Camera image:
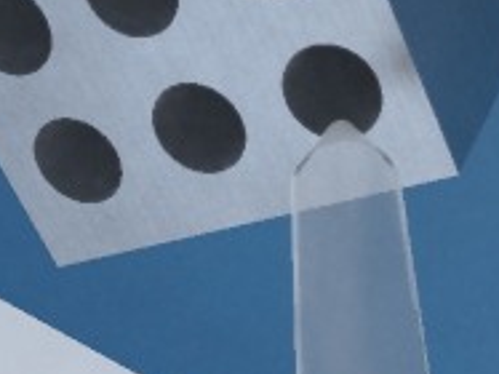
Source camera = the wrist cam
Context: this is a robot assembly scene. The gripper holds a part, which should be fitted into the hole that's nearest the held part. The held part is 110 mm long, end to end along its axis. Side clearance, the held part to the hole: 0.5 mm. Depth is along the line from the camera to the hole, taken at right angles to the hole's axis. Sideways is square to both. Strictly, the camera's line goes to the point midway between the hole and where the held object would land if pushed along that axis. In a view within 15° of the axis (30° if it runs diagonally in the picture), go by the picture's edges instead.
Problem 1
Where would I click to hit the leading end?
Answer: (341, 131)
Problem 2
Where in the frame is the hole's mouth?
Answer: (331, 93)
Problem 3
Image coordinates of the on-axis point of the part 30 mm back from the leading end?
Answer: (355, 297)
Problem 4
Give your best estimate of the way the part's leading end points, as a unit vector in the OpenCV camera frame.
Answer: [-0.11, -0.61, 0.79]
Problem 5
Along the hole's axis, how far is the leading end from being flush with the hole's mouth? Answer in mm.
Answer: 9.0 mm
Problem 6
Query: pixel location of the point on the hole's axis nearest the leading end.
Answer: (308, 123)
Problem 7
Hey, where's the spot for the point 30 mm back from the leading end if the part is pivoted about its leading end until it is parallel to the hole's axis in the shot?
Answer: (247, 263)
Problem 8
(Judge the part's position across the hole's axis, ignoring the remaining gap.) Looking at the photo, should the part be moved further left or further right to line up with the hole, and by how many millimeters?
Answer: Further left, 3.7 mm
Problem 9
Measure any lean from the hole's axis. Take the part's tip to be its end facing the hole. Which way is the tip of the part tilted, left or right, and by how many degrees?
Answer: Left, 21 degrees
